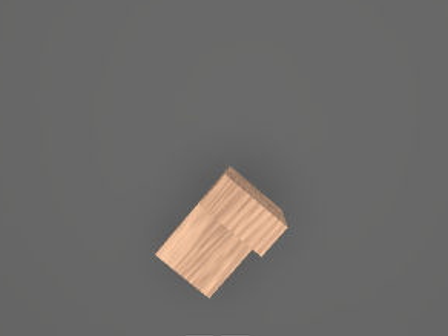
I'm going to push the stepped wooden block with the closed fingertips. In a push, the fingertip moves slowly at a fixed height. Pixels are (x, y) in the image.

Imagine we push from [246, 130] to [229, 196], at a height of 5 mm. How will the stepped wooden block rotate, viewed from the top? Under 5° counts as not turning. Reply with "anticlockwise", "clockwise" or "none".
anticlockwise
